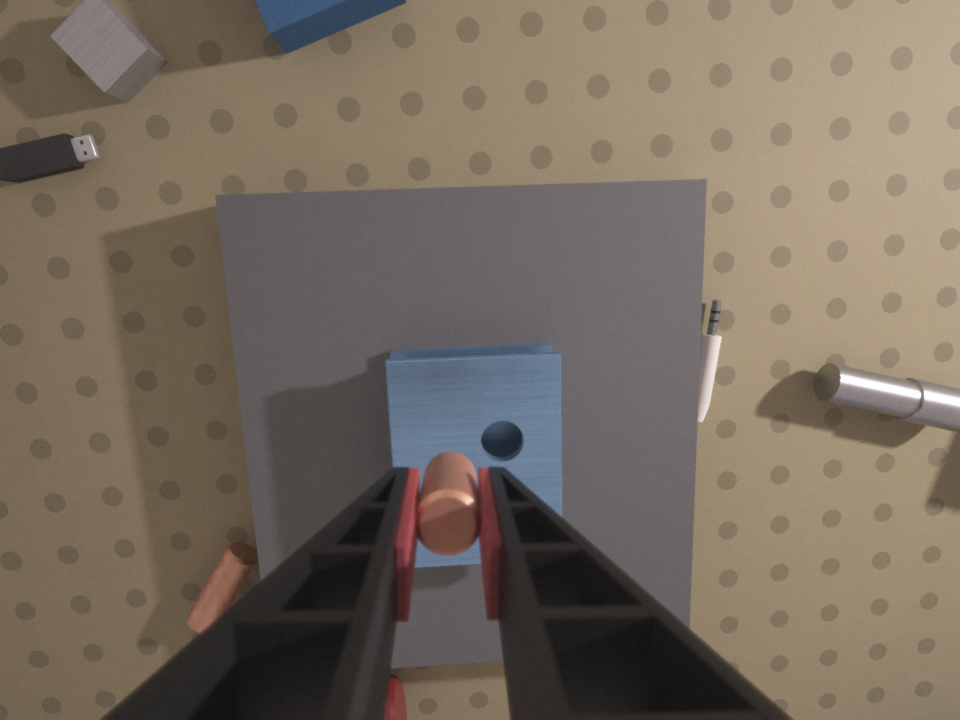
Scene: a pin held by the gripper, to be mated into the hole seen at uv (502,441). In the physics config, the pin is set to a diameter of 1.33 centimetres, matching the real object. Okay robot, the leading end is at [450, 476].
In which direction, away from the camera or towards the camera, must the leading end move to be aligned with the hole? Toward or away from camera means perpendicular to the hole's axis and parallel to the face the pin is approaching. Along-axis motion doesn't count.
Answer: Away
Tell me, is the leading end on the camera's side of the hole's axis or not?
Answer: Yes
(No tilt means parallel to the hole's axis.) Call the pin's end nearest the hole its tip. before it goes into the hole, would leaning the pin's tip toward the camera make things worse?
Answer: no
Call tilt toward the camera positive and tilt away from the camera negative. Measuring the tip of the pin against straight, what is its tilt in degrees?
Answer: -8°
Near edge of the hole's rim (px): [499, 421]
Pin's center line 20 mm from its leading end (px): [449, 498]
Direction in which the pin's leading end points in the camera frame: [-0.04, -0.05, 1.00]
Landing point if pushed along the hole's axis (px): [450, 426]
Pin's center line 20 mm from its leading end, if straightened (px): [449, 511]
